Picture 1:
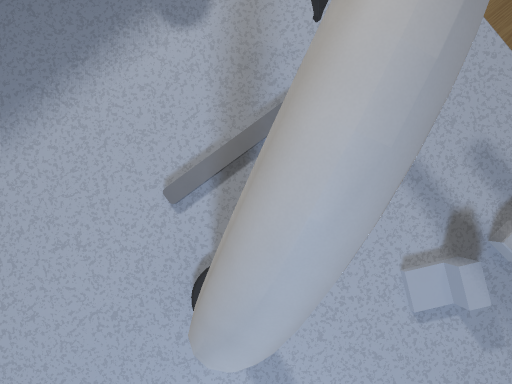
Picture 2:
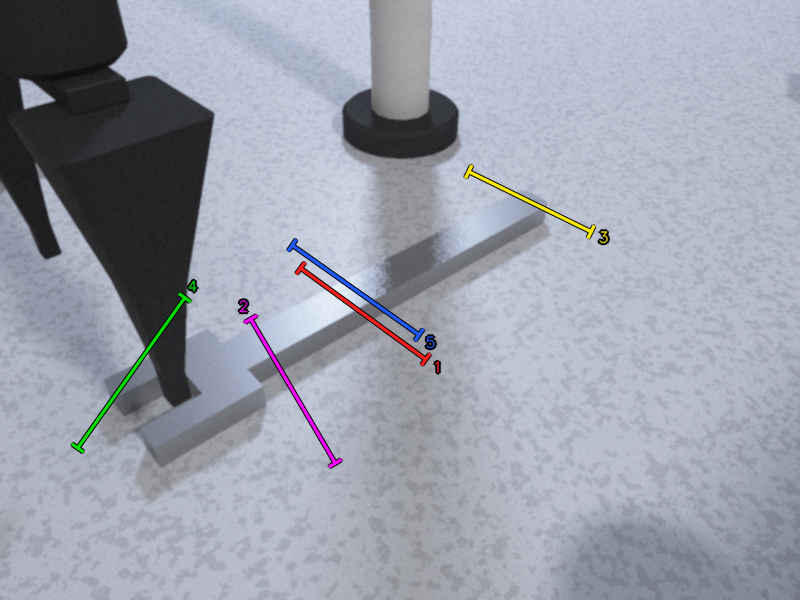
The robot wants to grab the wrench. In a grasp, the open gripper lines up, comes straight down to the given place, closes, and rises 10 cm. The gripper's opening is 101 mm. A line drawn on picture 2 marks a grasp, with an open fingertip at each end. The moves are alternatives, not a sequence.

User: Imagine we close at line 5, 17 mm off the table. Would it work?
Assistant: No.

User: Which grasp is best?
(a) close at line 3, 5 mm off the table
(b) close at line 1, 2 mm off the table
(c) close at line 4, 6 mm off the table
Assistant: (b)
